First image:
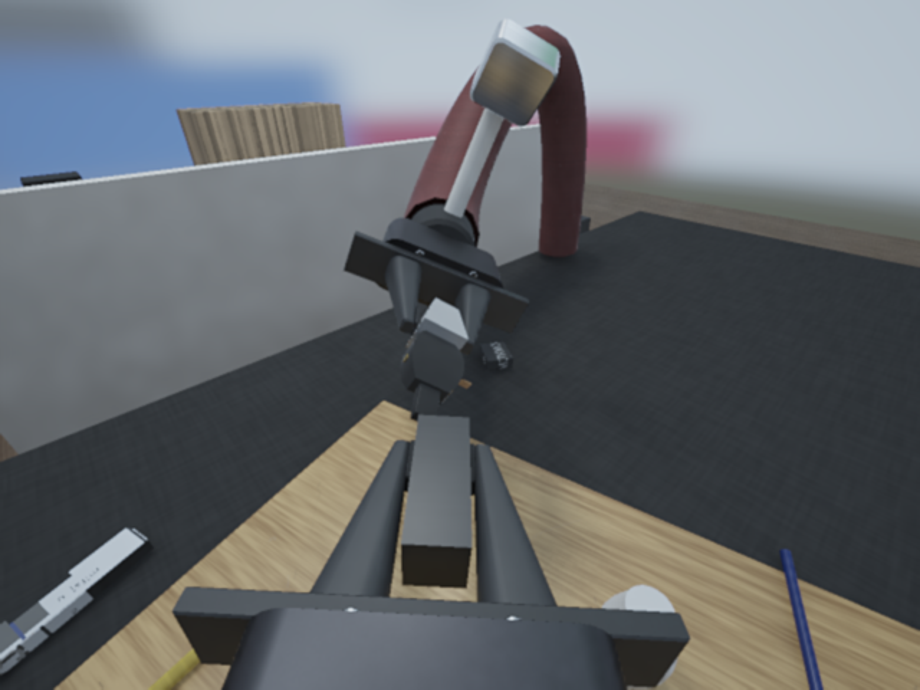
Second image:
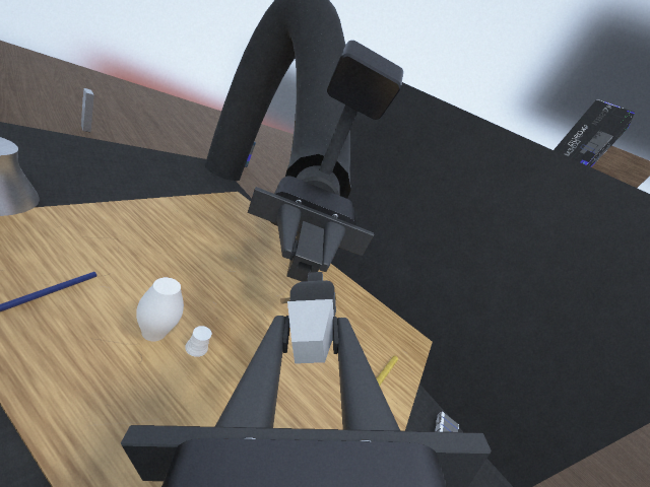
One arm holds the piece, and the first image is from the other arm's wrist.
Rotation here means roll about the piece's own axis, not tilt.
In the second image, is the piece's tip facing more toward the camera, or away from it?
Away
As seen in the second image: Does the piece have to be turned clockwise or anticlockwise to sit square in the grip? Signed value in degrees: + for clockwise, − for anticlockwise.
7
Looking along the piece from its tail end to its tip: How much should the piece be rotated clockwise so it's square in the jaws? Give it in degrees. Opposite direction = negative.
7
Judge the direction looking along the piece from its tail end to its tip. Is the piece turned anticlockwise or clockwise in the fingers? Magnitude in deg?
Anticlockwise, 7°
